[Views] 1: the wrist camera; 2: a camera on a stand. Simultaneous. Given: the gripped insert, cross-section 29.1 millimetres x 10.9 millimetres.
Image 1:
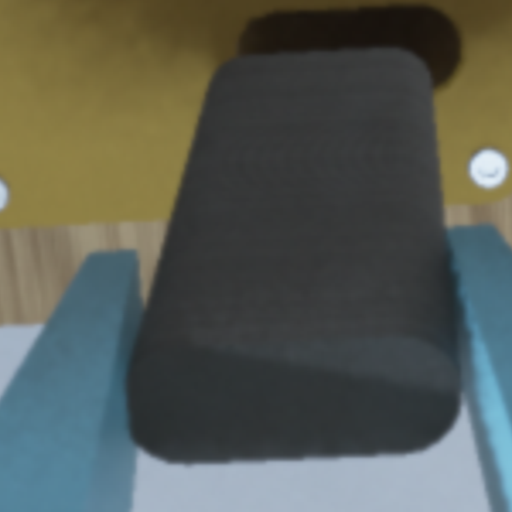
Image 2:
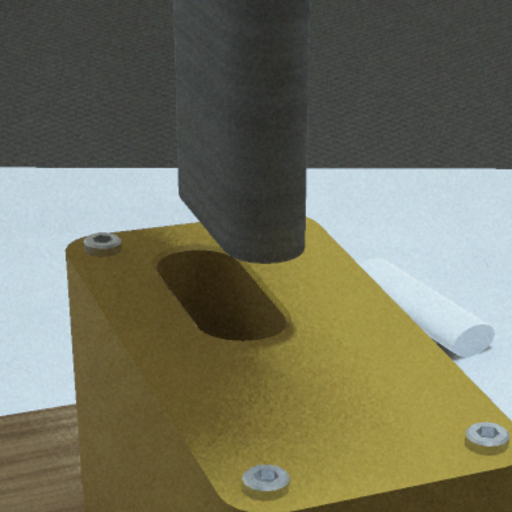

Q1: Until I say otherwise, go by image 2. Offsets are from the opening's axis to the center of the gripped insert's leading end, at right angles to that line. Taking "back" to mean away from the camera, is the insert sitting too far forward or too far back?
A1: too far forward

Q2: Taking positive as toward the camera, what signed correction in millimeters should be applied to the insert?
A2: -2.9 mm

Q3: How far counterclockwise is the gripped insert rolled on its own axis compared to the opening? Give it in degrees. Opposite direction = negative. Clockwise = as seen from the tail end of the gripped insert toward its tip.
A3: 0
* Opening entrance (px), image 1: (347, 53)
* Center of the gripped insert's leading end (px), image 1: (319, 92)
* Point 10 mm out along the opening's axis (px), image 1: (346, 73)
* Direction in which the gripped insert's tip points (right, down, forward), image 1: [0.03, -0.25, 0.97]
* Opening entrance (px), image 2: (219, 289)
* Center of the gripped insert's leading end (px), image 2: (239, 219)
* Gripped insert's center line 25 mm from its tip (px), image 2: (239, 36)
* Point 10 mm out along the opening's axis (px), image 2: (219, 224)
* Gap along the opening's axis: 12.0 mm
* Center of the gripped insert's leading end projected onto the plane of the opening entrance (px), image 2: (240, 299)
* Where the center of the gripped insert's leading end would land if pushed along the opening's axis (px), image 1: (321, 67)
